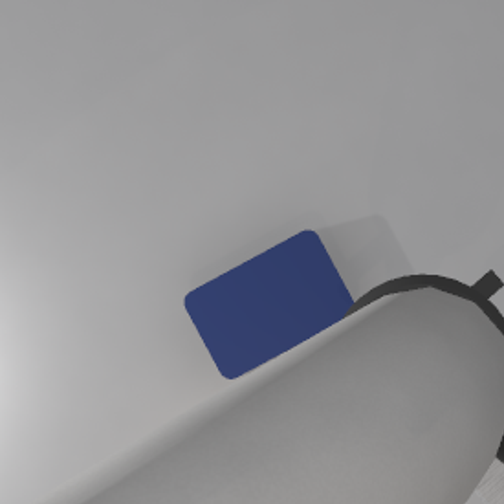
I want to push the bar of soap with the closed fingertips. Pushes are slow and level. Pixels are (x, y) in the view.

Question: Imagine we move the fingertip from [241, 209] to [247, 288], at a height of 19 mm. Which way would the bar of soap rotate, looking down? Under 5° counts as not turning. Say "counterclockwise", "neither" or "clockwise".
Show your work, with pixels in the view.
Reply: In the view, it goes mostly down.
The center of mass is at [270, 303].
The push's line passes left of the center of mass.
Pushing down, left of the center of mass, turns it counterclockwise.
Answer: counterclockwise
